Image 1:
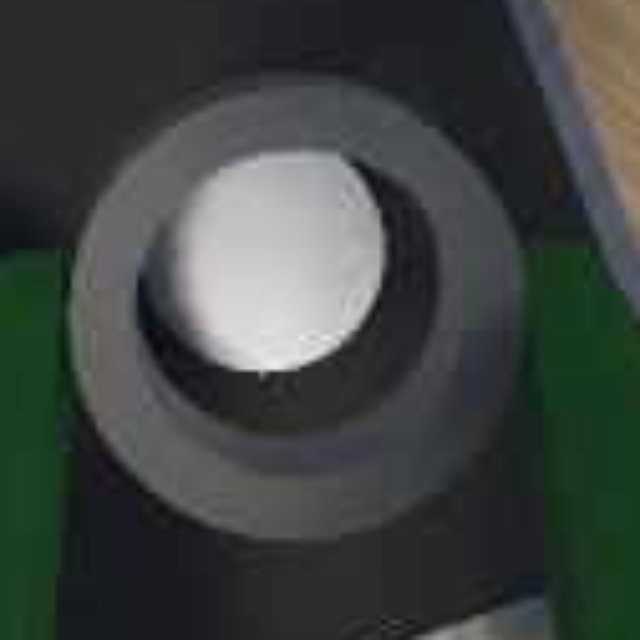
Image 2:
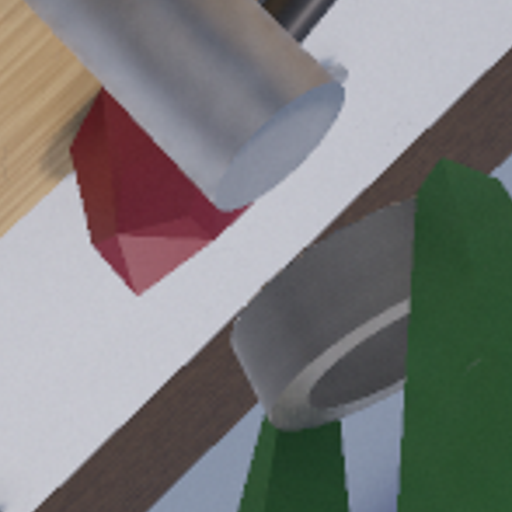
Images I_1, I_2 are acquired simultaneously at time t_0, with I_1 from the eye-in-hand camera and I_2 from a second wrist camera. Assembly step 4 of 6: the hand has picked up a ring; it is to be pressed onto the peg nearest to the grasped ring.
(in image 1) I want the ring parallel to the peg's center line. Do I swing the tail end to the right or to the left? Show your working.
Leading end at (287, 284)
10 mm back along its center line: (300, 319)
If it were straight, that would be at (287, 279)
The difference has a component of 13.6 px to the right
At about 15.87 px/mm, that's 13.6 / 15.87 = 0.9 mm
Its tail end leans asin(0.9 / 10) = 5° that way, so its leading end points to the left
So: Left
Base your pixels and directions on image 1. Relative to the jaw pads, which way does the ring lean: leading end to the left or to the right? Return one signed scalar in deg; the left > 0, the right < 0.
5
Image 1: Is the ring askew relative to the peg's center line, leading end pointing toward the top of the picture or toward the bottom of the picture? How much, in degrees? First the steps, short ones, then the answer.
Leading end at (287, 284)
10 mm back along its center line: (300, 319)
If it were straight, that would be at (287, 279)
The difference has a component of 39.9 px toward the bottom of the picture
At about 16.07 px/mm, that's 39.9 / 16.07 = 2.5 mm
Its tail end leans asin(2.5 / 10) = 14° that way, so its leading end points toward the top of the picture
So: Up, 14°
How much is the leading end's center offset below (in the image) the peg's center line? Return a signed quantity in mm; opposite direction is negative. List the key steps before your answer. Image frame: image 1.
Leading end at (287, 284), peg at (262, 248)
Gap along the axis ≈ 16.2 mm
Pushed straight on, it lands at (288, 291)
Its miss has a component of 42.9 px toward the bottom of the picture
Scale that way ≈ 13.03 px/mm
Offset = 42.9 / 13.03 = 3.3 mm
So: 3.3
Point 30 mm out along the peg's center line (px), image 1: (254, 223)
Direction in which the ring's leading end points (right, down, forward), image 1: [-0.05, -0.07, 1.00]
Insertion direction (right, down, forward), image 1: [0.04, 0.18, 0.98]
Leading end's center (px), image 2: (358, 276)
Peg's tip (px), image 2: (281, 147)
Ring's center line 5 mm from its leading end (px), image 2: (382, 317)
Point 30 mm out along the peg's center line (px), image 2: (480, 350)
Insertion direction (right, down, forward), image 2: [-0.68, -0.67, 0.31]
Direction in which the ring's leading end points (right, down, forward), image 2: [-0.47, -0.77, 0.44]
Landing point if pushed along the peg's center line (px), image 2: (254, 168)
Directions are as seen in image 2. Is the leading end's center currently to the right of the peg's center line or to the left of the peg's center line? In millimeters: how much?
Left, 3.6 mm
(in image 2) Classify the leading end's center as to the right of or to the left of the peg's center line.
Left
